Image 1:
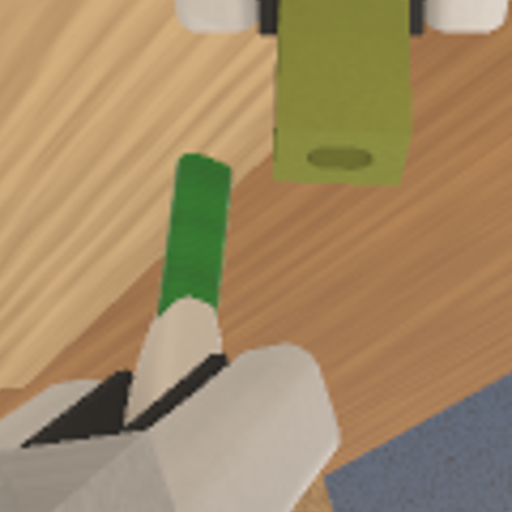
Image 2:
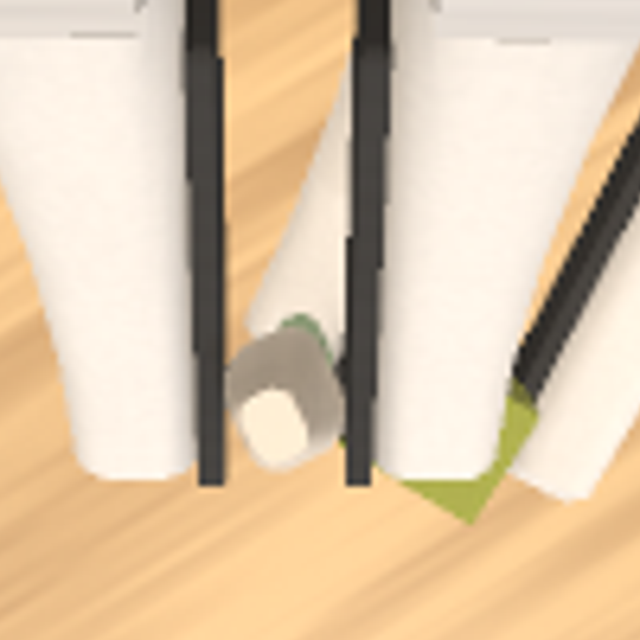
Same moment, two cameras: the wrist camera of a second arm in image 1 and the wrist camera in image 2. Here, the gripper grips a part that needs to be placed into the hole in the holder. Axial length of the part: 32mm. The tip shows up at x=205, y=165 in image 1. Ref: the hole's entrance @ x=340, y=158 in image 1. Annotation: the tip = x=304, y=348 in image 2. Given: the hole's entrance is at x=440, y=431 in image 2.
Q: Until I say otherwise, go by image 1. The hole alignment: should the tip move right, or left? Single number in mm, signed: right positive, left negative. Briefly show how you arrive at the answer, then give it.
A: Tip at x=205, y=165, hole at x=340, y=158
Gap along the axis ≈ 1.2 mm
Pushed straight in, it lands at x=205, y=151
Its miss has a component of 134.5 px left
Scale that way ≈ 13.42 px/mm
Offset = 134.5 / 13.42 = 10.0 mm
Final answer: 10.0
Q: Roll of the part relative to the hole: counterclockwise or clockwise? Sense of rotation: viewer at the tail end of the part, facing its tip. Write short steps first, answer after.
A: Across its tip, its midline runs from x=180, y=155 to x=229, y=175
Matched to the hole, that would run from x=175, y=162 to x=234, y=168
So it's rolled about 33° clockwise
Final answer: Clockwise
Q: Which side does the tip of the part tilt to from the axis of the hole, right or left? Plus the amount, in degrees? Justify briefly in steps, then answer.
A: Tip at x=205, y=165
10 mm back along its center line: x=190, y=288
If it were straight, that would be at x=198, y=289
The difference has a component of 8.4 px left
At about 14.02 px/mm, that's 8.4 / 14.02 = 0.6 mm
Its tail end leans asin(0.6 / 10) = 3° that way, so its tip points right
Final answer: 3° right
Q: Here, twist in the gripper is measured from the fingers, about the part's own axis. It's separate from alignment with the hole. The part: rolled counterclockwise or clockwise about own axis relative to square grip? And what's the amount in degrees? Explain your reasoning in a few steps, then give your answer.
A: Across its tip, its midline runs from x=180, y=155 to x=229, y=175
Square in the fingers, that would run from x=189, y=152 to x=220, y=179
So it's rolled about 26° counterclockwise
Final answer: 26° counterclockwise
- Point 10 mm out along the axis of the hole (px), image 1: x=339, y=280
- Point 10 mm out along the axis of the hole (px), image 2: x=450, y=462
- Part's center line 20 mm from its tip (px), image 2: x=287, y=392
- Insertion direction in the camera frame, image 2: [-0.01, -0.19, 0.98]
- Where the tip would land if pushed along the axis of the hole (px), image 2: x=304, y=346
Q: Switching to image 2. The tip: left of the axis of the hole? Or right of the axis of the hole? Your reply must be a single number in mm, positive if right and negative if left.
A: -8.5
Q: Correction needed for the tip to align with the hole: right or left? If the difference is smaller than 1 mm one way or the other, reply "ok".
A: Right
